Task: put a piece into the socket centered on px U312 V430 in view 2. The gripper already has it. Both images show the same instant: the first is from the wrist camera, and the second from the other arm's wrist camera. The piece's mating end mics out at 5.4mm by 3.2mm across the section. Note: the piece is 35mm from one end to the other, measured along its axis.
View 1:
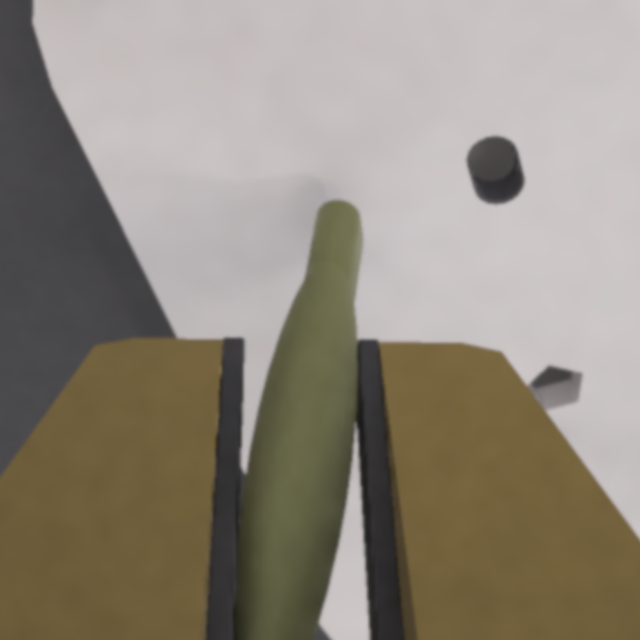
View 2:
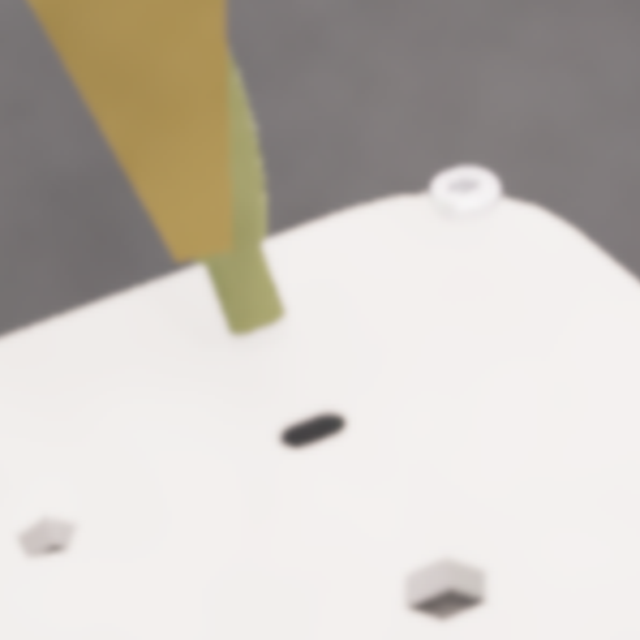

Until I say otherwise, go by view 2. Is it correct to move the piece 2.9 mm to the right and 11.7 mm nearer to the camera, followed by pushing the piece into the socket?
Not yet. Tilt the piece's back end 9.3° to the right and 9.8° nearer to the camera, pivoting on its leading end. Turn it 10.9° anticlockwise, as seen from its back end. Then make that move, and push it straight in.
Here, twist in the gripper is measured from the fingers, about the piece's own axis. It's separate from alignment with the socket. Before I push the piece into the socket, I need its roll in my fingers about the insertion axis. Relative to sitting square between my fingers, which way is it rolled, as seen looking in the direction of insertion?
Counterclockwise
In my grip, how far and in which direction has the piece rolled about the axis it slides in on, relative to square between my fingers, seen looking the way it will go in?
9.6° counterclockwise
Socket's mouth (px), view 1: (495, 170)
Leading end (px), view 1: (340, 226)
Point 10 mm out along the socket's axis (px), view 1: (519, 246)
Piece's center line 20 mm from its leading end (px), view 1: (304, 444)
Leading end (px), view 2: (258, 323)
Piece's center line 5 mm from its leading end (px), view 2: (239, 271)
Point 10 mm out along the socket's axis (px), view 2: (295, 327)
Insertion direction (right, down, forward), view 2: [0.14, 0.88, 0.45]
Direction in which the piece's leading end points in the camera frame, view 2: [0.31, 0.90, 0.30]
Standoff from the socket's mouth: 3.0 mm
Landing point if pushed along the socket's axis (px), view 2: (263, 353)
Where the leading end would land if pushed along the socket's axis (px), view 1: (338, 203)
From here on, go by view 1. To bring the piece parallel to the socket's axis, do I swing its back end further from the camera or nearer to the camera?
Nearer
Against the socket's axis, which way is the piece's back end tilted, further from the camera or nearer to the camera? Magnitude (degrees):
Further, 6.8°
